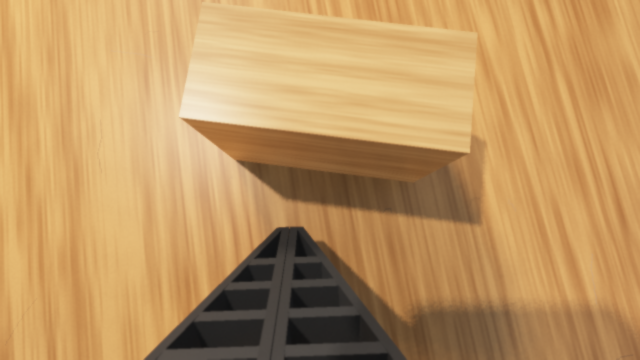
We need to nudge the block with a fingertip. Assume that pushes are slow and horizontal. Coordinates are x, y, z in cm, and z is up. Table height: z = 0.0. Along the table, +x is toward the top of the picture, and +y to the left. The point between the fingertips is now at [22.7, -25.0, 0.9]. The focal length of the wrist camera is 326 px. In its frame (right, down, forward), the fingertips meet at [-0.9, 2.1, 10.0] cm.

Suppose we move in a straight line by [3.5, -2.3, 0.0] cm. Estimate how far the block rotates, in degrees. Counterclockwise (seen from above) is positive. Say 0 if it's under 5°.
29

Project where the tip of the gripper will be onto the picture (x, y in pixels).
[365, 139]

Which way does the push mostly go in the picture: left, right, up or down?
up

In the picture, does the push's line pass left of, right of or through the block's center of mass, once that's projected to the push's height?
Right of it
